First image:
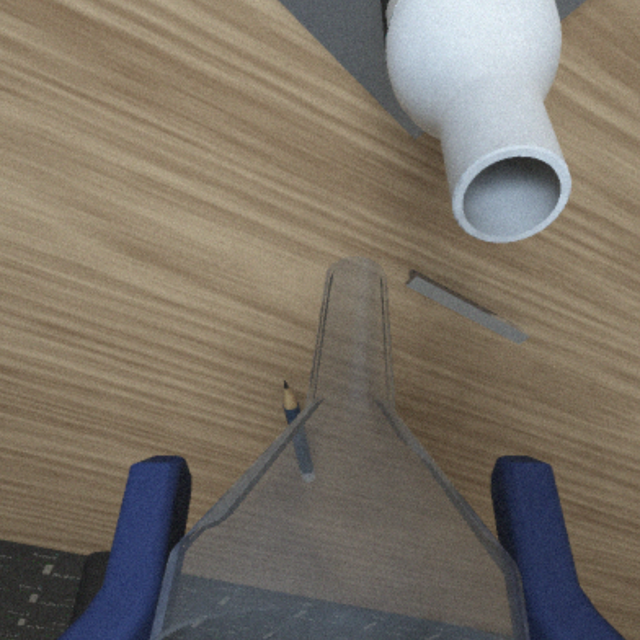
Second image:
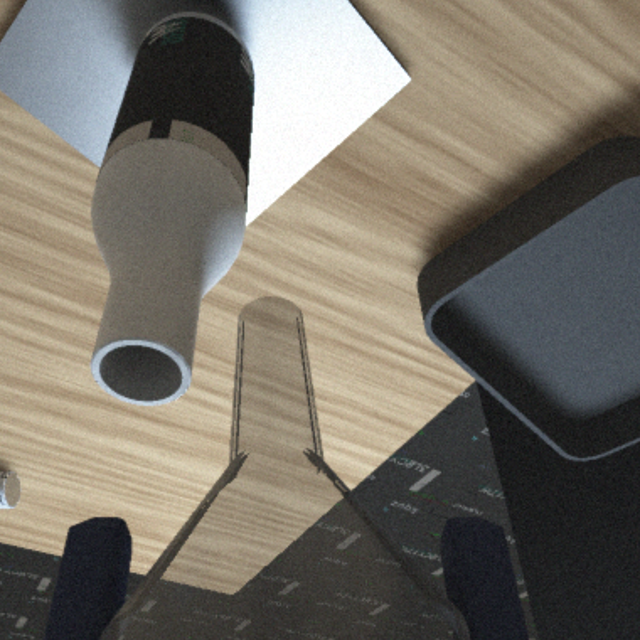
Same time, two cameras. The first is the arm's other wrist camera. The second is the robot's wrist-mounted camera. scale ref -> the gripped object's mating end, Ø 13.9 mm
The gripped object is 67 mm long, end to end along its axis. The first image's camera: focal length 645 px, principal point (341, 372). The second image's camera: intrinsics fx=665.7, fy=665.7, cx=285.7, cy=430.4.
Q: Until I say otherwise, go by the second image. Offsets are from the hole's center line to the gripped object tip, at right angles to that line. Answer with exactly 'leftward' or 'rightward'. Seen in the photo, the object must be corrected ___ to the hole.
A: leftward
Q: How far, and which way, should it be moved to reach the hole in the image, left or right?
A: 21.9 mm left
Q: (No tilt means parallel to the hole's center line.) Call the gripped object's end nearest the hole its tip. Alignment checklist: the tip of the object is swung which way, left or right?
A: left
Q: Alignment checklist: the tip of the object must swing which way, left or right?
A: right
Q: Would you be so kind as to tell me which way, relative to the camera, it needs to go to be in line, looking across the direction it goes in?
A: Away from the camera
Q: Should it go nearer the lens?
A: No
